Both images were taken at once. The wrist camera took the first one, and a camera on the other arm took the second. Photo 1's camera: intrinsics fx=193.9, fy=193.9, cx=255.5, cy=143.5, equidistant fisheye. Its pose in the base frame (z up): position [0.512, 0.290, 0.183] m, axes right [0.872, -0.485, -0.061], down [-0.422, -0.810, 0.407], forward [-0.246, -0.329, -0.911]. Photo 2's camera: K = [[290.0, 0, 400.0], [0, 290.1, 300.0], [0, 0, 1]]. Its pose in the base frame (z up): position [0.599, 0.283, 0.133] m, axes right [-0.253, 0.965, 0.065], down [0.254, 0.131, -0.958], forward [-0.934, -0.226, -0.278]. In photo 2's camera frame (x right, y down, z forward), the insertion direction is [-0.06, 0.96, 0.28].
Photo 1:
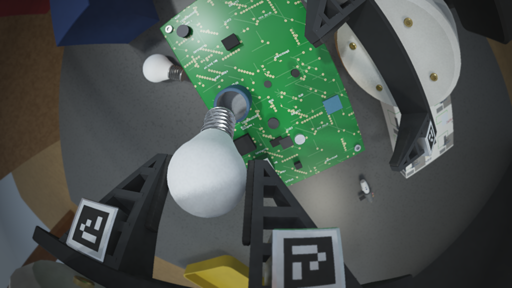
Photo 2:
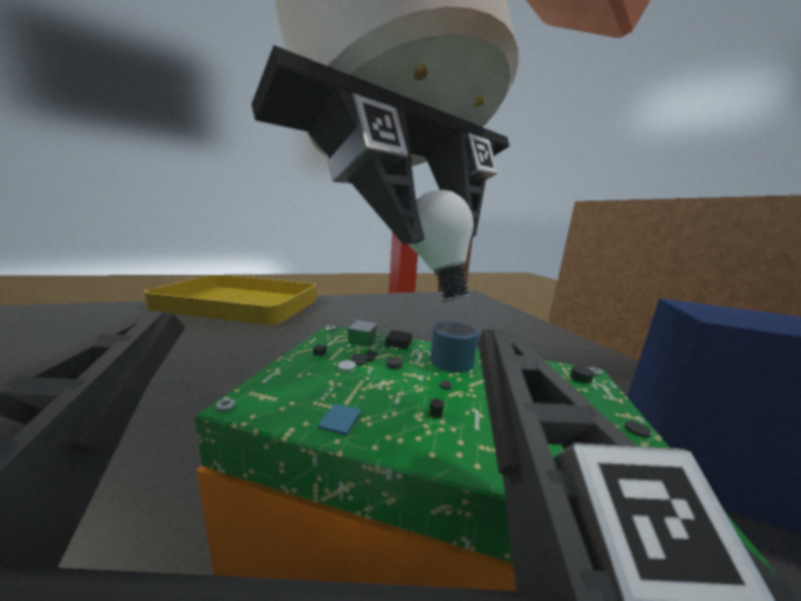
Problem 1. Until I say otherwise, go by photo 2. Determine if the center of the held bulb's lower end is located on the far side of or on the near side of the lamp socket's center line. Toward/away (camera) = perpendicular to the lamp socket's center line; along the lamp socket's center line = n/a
far side

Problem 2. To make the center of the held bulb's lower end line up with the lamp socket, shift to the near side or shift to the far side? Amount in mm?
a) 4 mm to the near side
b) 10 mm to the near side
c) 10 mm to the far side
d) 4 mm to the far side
a

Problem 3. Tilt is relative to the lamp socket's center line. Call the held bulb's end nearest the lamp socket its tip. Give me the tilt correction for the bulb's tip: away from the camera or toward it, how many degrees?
Away from the camera, 12°

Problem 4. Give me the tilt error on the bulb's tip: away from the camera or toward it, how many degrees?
Toward the camera, 12°

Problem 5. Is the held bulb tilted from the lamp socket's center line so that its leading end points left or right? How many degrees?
right, 21 deg

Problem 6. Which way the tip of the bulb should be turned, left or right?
It should be turned to the left.
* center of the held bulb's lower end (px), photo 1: (221, 118)
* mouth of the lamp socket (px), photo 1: (231, 106)
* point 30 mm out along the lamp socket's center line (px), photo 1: (215, 125)
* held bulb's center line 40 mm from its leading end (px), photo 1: (202, 201)
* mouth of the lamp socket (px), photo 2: (455, 328)
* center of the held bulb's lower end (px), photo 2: (457, 298)
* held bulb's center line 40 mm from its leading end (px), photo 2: (432, 204)
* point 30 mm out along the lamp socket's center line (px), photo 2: (465, 254)
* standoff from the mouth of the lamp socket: 11 mm
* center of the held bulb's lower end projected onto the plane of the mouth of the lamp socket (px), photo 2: (453, 325)
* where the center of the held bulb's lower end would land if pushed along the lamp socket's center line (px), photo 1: (226, 111)

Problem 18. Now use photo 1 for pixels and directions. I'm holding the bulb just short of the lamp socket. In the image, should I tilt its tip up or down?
Down

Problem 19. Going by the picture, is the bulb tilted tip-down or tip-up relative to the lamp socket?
tip-up
